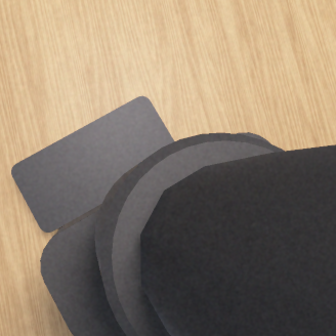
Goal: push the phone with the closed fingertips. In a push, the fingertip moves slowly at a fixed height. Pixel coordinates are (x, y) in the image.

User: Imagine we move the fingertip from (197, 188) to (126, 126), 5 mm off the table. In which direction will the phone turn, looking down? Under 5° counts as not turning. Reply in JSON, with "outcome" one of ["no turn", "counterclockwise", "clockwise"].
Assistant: {"outcome": "counterclockwise"}
